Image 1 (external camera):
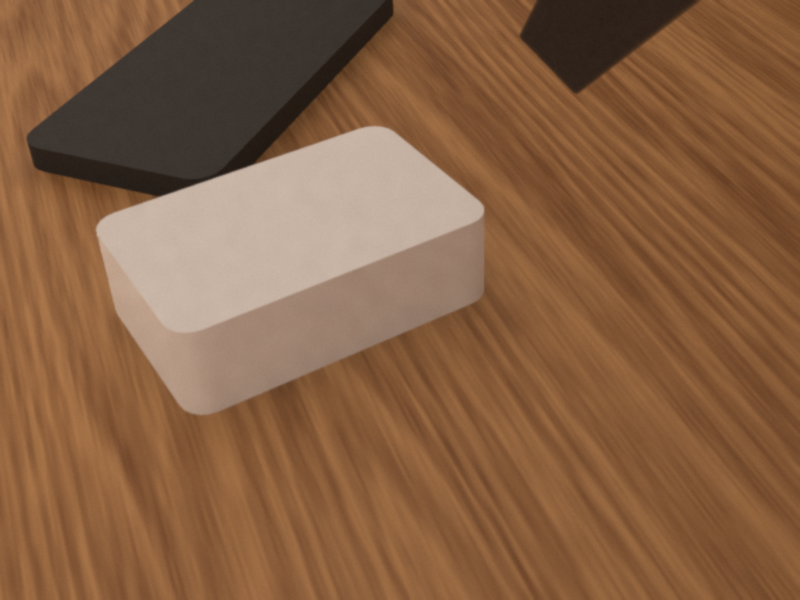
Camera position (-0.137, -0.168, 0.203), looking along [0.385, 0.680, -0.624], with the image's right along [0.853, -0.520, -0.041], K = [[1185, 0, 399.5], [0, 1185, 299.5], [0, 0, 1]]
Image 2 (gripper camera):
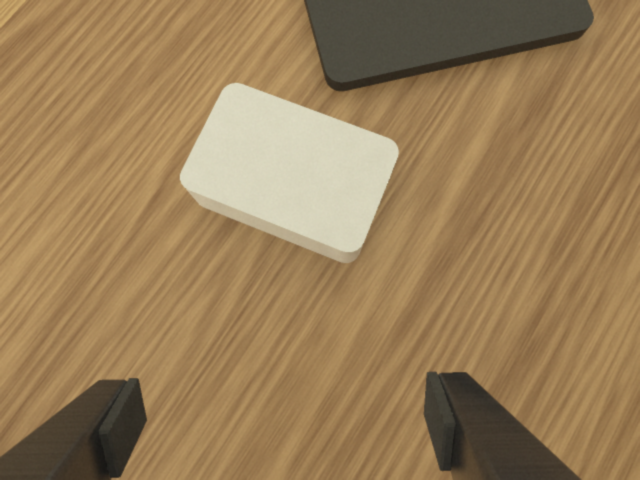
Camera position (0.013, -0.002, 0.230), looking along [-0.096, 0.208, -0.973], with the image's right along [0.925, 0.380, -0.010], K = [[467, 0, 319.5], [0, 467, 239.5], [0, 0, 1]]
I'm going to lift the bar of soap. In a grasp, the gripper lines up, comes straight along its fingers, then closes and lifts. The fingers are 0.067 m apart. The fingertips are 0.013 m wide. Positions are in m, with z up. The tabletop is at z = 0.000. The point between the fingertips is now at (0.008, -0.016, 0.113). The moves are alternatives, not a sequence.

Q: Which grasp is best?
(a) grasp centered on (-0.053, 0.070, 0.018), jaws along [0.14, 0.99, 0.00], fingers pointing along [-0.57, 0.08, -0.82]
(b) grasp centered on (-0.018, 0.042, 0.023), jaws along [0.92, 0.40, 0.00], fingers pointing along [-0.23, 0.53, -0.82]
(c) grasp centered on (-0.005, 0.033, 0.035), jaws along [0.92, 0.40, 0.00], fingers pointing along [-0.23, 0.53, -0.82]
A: (a)

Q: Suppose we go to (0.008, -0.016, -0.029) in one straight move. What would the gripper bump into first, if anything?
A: The table

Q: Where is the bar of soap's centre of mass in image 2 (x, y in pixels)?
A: (291, 174)

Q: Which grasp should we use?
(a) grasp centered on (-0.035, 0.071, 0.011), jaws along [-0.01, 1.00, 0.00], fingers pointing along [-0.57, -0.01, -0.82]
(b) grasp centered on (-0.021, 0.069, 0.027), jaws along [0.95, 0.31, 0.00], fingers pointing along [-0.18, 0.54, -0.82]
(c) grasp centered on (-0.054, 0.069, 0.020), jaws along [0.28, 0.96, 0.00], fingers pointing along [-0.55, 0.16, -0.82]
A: (a)

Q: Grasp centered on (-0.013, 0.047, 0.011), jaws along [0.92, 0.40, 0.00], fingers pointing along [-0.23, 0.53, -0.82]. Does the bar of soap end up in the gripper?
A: No

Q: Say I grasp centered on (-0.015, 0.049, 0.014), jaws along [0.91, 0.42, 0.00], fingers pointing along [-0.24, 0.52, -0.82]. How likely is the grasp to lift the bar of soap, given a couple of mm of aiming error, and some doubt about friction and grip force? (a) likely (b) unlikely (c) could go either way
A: b

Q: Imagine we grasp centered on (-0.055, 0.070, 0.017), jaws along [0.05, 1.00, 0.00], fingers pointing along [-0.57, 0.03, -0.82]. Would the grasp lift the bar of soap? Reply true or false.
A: true

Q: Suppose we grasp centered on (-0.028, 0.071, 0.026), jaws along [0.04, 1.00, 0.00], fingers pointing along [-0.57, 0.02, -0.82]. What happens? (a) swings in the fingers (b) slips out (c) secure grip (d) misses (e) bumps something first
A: c

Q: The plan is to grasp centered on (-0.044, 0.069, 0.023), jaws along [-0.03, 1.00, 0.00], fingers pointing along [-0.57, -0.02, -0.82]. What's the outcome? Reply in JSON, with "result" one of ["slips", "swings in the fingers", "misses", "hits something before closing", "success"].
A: {"result": "success"}

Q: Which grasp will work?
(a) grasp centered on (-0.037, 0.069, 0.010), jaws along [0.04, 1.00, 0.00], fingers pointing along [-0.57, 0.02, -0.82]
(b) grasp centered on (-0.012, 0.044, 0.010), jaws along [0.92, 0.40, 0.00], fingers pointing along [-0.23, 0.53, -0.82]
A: (a)
